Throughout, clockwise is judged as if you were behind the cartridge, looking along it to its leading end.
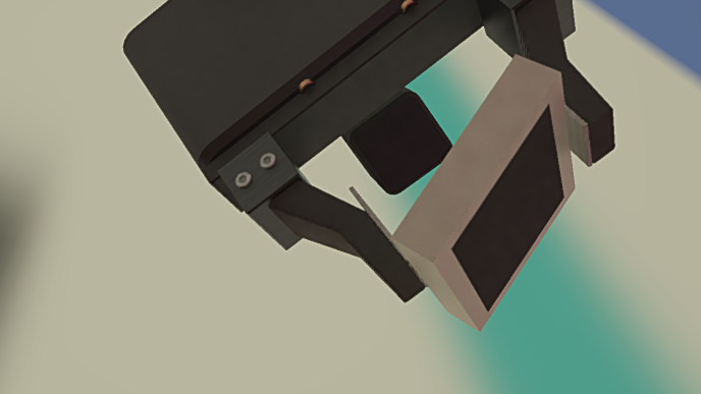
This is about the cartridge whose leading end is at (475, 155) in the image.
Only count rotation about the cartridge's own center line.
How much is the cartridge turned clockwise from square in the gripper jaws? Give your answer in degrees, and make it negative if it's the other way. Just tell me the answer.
20
